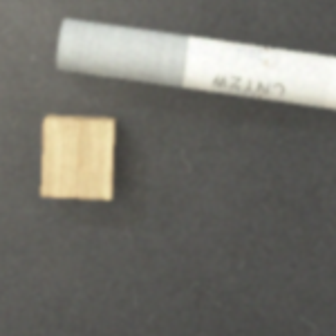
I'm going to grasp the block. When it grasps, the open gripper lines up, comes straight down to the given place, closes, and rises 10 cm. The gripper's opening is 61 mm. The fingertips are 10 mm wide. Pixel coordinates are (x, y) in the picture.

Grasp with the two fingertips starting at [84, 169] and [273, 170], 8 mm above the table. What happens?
A finger hits the block on the way in.
